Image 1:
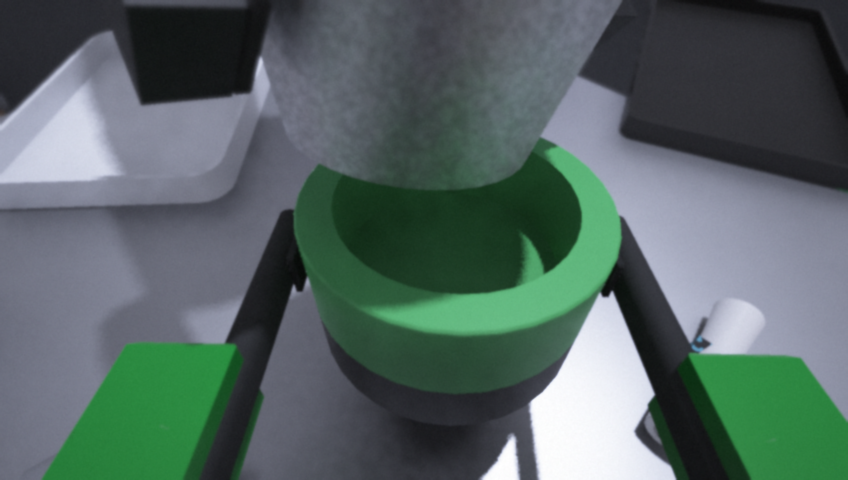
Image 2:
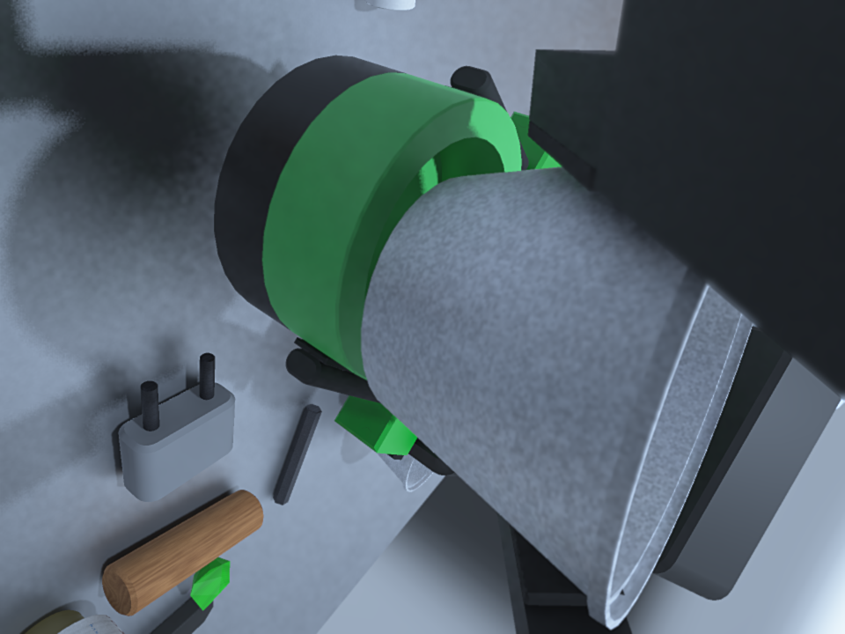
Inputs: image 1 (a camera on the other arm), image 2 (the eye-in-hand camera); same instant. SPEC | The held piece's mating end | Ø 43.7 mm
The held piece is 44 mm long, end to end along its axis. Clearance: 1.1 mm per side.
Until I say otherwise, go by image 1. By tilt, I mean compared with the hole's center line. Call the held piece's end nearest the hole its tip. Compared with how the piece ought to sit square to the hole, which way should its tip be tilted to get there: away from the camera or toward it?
Away from the camera
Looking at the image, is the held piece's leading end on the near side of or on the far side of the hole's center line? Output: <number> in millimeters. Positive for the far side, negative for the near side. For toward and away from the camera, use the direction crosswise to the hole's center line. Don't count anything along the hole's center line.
7.6
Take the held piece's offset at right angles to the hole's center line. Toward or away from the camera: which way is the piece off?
Away from the camera
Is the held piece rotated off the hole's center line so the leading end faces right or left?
left
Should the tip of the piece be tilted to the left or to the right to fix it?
The tip should be tilted to the right.
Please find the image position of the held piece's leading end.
(409, 127)
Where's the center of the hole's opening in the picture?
(455, 196)
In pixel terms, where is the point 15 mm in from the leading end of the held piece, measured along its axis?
(419, 39)
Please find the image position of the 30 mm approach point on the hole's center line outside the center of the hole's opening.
(469, 22)
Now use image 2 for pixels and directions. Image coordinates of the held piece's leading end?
(446, 300)
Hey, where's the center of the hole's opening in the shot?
(442, 252)
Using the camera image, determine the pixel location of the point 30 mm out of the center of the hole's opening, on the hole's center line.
(578, 318)
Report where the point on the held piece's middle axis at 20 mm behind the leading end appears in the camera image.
(547, 335)
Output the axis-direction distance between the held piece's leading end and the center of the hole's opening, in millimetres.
9.6 mm
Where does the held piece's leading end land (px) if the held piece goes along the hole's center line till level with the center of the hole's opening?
(405, 278)
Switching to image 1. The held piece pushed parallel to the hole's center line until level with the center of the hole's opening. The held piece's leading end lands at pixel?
(410, 170)
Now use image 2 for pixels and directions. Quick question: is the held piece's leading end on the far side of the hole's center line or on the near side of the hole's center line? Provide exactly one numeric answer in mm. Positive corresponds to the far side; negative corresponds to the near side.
-8.7
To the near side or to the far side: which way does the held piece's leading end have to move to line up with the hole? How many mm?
far side, 8.7 mm
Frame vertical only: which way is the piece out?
Toward the bottom
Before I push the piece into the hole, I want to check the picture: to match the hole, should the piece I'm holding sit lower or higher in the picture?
higher
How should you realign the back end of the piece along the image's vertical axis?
Tilt it down
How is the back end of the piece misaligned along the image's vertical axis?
Tilted up
